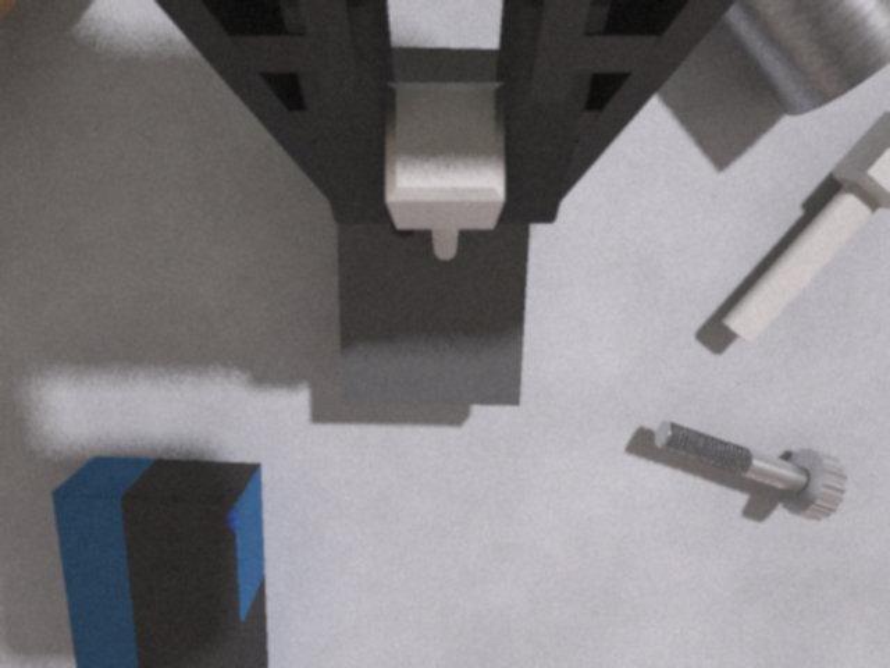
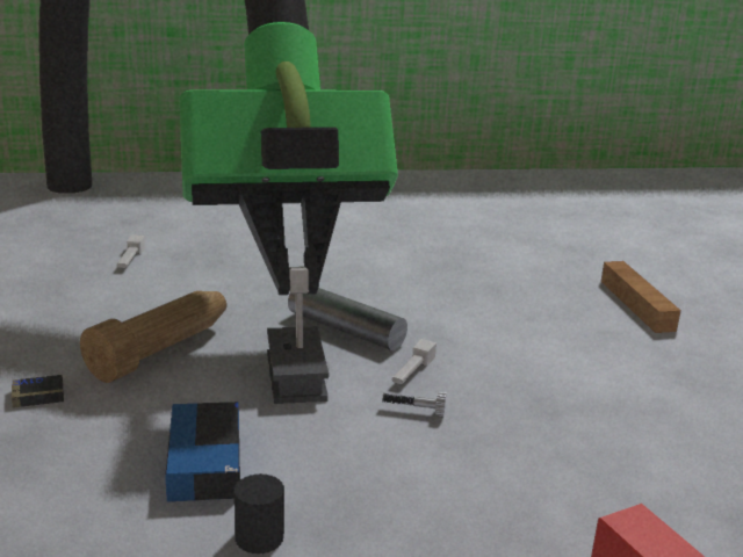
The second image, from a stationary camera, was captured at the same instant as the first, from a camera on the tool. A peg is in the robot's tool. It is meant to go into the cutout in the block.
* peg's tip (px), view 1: [445, 236]
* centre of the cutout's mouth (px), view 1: [402, 211]
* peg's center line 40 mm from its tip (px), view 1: [445, 168]
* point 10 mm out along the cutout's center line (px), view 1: [398, 217]
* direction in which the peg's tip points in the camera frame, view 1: [0.00, 0.01, 1.00]
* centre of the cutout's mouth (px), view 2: [287, 346]
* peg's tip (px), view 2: [299, 347]
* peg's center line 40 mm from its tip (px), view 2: [298, 282]
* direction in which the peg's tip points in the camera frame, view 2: [0.01, 0.99, 0.13]
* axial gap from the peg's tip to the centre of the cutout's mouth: 1.3 mm
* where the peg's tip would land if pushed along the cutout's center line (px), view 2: [299, 348]
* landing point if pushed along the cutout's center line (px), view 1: [445, 235]

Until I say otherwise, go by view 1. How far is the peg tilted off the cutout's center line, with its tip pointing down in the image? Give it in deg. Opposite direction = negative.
+17

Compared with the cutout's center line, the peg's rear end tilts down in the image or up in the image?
up

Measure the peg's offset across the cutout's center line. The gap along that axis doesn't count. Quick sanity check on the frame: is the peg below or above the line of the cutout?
Below

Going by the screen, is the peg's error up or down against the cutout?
The error is down on the screen.

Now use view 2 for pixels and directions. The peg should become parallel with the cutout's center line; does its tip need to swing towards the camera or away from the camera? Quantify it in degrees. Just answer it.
away, 17 deg

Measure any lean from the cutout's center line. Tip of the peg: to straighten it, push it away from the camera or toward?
Away
